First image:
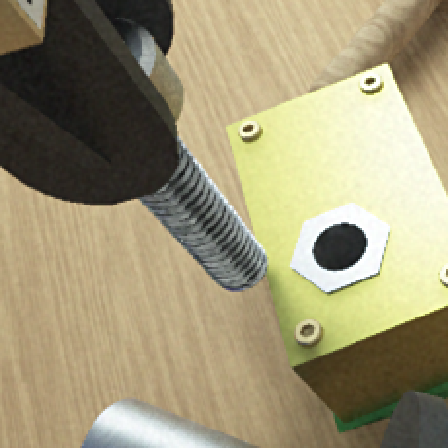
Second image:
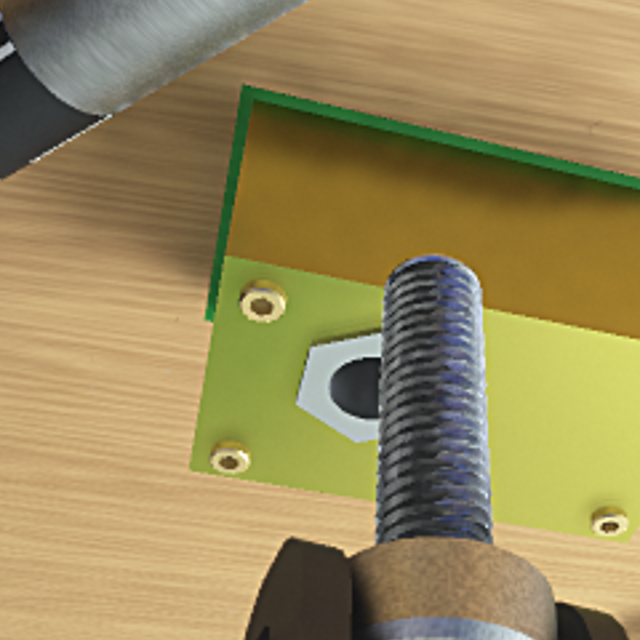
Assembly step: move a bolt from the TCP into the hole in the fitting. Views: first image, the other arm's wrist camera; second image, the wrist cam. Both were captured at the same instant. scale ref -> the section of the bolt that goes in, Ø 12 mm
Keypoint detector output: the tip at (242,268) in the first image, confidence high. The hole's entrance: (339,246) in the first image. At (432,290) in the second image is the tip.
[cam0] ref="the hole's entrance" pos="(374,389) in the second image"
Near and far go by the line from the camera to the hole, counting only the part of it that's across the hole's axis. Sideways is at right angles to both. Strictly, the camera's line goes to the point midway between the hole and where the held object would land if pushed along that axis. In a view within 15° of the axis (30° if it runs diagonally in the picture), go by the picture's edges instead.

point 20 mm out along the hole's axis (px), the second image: (369,506)
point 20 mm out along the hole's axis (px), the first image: (306,187)
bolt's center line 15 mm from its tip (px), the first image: (208,228)
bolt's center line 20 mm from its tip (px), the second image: (433,411)

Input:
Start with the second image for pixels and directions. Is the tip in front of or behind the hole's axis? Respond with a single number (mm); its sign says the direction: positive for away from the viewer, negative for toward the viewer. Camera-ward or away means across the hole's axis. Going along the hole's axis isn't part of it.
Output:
-19.5

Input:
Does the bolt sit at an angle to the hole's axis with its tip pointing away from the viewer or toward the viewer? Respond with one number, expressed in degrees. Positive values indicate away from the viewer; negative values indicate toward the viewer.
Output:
0
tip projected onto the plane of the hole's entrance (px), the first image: (246,273)
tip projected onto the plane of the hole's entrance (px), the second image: (432,280)
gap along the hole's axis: 1.8 mm
